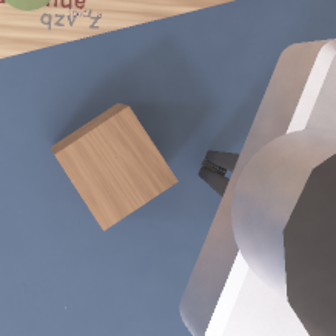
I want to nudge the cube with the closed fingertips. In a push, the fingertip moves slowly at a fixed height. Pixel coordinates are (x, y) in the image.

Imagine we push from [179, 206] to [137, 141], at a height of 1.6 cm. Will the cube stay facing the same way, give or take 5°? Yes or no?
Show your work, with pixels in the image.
In the image, it goes mostly up.
The center of mass is at [111, 163].
The push's line passes right of the center of mass.
Pushing up, right of the center of mass, turns it counterclockwise.
Answer: No
